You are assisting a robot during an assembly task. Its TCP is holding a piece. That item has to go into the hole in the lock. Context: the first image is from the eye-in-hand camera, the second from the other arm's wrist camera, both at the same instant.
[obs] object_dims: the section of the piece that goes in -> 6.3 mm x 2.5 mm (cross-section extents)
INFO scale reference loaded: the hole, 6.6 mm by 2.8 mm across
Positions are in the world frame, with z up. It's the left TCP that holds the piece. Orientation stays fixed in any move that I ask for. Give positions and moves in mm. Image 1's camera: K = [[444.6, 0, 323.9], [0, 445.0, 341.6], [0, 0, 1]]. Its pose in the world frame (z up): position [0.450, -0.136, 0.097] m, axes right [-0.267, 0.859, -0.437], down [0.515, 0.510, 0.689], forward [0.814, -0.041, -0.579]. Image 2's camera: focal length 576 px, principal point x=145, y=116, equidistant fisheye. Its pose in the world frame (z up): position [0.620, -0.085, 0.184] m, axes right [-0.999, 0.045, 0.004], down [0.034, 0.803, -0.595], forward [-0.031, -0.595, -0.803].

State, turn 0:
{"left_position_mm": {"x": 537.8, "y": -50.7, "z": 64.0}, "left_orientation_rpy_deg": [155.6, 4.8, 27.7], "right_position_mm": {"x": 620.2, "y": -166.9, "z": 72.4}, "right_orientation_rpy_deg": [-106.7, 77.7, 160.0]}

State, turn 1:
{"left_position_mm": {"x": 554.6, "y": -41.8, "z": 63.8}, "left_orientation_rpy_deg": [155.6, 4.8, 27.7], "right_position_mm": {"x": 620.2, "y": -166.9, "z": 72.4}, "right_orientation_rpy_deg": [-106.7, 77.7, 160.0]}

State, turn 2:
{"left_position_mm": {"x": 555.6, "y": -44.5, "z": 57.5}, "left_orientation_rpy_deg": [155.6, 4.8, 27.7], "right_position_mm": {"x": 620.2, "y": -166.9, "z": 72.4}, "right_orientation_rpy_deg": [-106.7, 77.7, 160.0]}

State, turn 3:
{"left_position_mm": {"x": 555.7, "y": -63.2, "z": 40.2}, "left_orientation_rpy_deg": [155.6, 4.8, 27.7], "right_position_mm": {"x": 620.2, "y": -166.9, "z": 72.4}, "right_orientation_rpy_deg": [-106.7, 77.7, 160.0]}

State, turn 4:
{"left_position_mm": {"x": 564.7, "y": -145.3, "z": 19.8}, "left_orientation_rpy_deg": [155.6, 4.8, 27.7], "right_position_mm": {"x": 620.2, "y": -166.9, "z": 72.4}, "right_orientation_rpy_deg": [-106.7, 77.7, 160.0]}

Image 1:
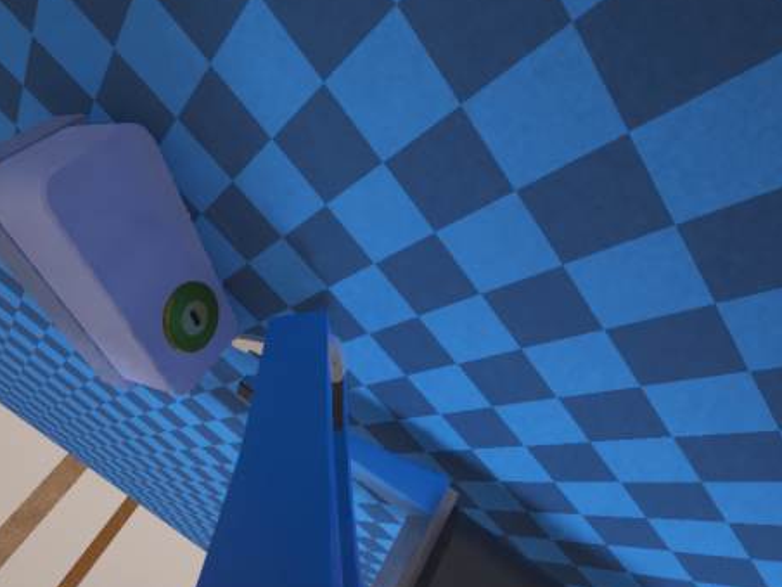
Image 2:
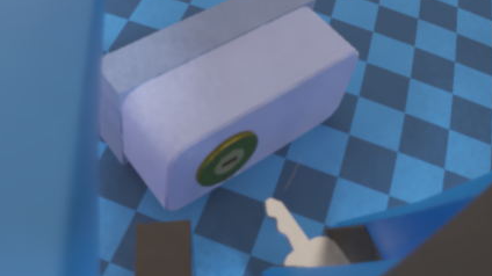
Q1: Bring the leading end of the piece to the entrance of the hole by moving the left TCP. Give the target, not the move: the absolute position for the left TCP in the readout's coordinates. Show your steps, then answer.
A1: Now at {"x": 564.7, "y": -145.3, "z": 19.8}
Move by {"x": 9.2, "y": -18.5, "z": -5.2}
x: 564.7 + 9.2 = 573.9
y: -145.3 - 18.5 = -163.8
z: 19.8 - 5.2 = 14.6
So: {"x": 573.9, "y": -163.8, "z": 14.6}

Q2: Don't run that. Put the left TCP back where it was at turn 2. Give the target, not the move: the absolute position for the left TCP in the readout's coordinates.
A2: {"x": 555.6, "y": -44.5, "z": 57.5}
